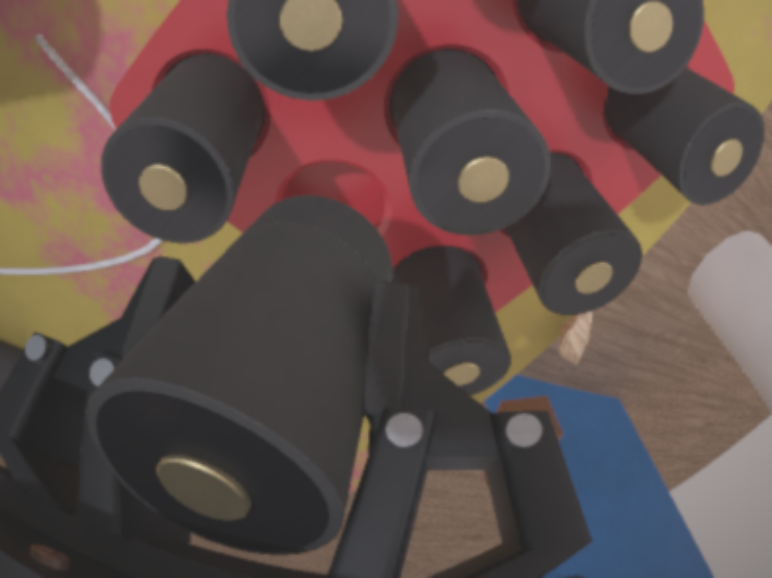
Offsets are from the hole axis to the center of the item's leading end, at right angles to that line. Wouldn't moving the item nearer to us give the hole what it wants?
No
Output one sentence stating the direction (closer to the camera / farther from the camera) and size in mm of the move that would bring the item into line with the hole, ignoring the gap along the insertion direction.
Move it 20 mm farther from the camera.
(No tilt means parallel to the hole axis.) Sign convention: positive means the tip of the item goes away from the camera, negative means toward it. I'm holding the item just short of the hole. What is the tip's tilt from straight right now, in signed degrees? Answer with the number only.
13
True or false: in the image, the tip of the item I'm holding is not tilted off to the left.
True
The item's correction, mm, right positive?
4 mm
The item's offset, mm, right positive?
-4 mm
